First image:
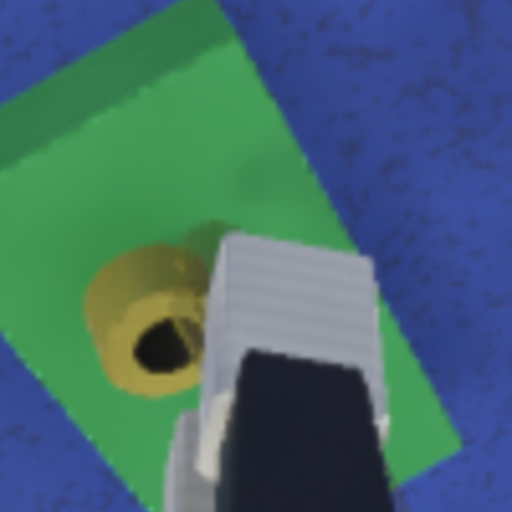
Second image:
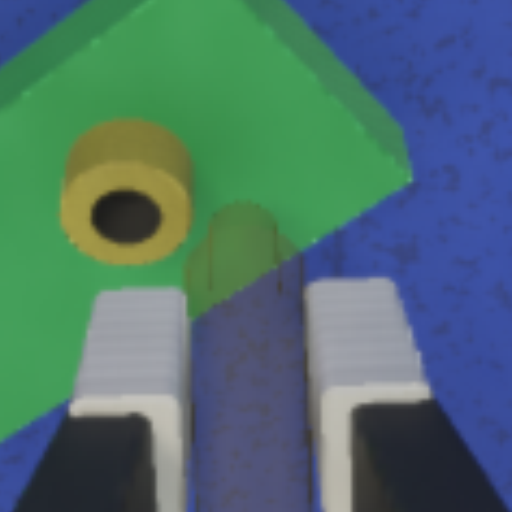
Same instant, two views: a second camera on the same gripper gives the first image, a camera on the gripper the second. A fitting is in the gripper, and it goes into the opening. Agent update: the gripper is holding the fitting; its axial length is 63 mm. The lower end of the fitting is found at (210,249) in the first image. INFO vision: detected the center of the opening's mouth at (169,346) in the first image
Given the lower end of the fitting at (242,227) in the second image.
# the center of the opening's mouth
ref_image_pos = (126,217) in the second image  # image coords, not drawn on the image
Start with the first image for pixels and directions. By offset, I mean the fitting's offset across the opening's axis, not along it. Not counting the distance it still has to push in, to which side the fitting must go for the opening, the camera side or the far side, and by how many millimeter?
To the far side, 10 mm.

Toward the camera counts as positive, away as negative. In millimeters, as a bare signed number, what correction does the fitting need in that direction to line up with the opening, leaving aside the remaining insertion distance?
-10

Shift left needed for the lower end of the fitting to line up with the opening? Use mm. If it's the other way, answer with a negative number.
8

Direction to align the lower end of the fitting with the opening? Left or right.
Left
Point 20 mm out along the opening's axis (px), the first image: (223,471)
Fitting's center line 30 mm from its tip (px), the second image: (251,427)
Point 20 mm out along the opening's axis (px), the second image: (116,342)
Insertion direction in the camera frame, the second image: [-0.03, -0.54, 0.84]
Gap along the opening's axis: 0 mm
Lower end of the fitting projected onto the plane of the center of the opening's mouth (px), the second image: (242,226)
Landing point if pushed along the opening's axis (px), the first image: (210,248)

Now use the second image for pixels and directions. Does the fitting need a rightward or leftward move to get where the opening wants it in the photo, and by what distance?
Leftward, 13 mm

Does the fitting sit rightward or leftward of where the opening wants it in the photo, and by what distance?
Rightward, 13 mm
